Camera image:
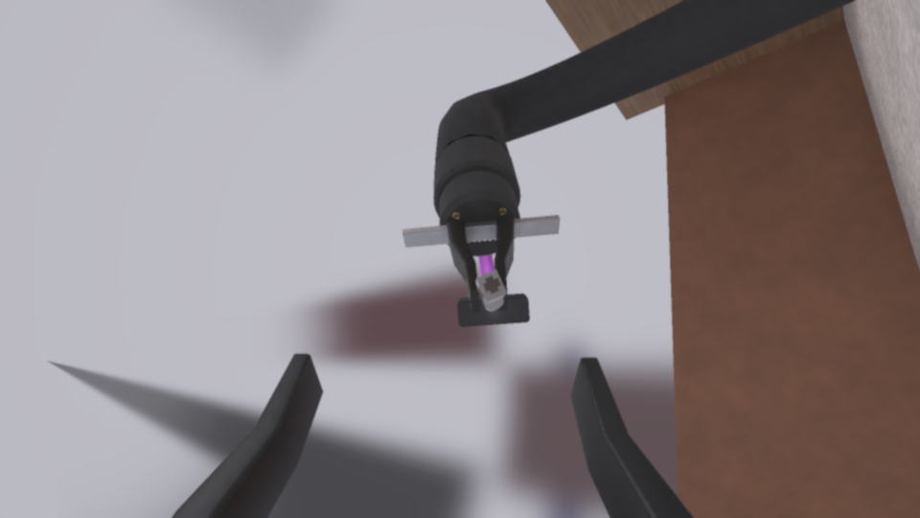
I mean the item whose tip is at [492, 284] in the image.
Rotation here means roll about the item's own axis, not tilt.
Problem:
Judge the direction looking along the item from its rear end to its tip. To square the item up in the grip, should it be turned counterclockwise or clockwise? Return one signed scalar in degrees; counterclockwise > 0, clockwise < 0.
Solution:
19.4
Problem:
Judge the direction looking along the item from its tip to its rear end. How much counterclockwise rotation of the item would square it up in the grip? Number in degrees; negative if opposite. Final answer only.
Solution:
-19.4
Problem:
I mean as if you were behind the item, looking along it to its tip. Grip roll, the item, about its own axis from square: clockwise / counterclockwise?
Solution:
Clockwise
